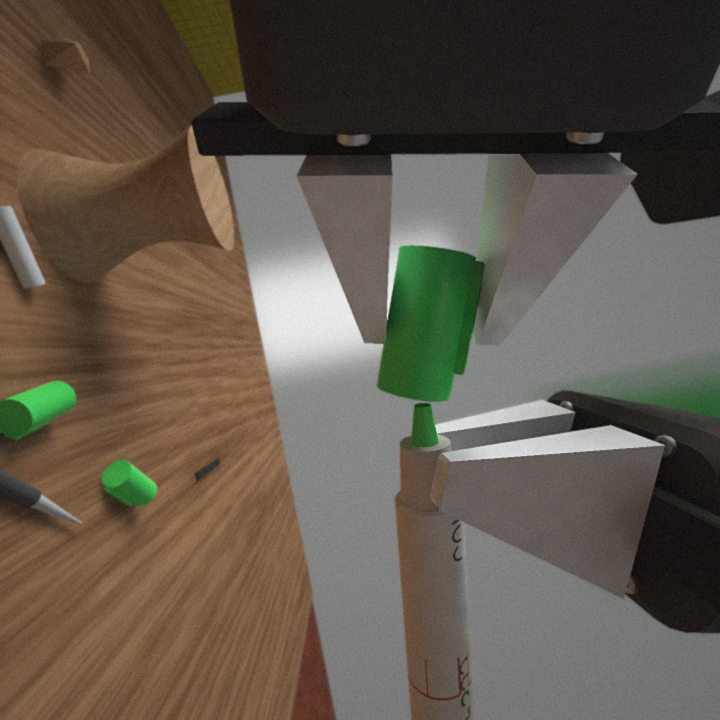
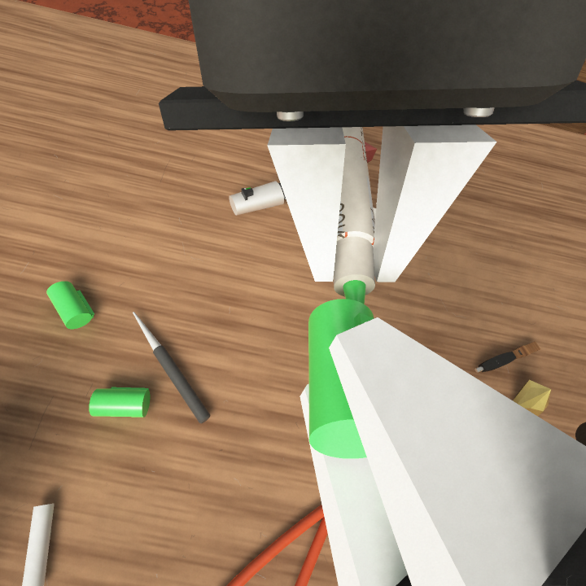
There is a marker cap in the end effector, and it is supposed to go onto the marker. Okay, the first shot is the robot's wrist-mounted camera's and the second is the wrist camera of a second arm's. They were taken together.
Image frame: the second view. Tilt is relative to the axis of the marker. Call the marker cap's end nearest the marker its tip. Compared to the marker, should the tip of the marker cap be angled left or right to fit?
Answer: Right.
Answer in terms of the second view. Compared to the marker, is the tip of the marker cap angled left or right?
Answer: Left.
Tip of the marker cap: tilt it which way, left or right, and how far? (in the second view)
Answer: 3° to the right
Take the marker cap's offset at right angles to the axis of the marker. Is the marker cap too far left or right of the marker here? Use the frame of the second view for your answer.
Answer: left
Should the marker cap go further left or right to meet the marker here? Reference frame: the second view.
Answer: right
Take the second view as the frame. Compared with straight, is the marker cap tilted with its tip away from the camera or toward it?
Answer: It's tilted with its tip away from the camera.
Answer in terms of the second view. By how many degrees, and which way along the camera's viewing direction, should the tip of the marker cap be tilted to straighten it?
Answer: 14° toward the camera
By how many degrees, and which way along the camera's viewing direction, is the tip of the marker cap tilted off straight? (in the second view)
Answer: 14° away from the camera
